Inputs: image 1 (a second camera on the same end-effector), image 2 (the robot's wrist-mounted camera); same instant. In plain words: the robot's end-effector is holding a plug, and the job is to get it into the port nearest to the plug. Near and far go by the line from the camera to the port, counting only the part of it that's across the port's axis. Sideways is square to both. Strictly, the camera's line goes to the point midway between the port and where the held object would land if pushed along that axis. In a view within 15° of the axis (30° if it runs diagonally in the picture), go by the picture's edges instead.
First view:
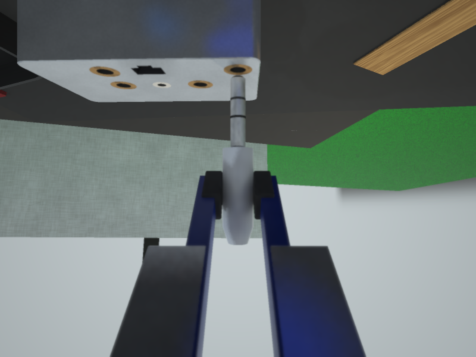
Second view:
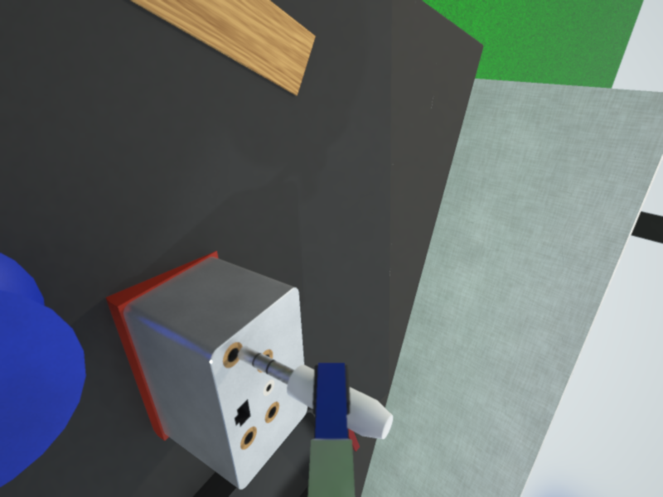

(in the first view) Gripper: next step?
Shift the plug 3.4 mm to the near side. Then guide it straight in.
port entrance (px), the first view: (237, 69)
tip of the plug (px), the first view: (237, 77)
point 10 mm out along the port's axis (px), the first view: (237, 94)
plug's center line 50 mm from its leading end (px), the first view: (238, 196)
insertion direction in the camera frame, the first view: [0.00, -1.00, 0.00]
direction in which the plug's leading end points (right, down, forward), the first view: [0.00, -1.00, 0.00]
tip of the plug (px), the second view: (241, 351)
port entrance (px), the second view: (233, 355)
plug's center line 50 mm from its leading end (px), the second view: (339, 402)
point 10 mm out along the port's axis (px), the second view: (250, 364)
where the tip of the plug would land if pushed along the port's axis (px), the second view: (238, 350)
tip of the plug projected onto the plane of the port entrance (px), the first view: (237, 72)
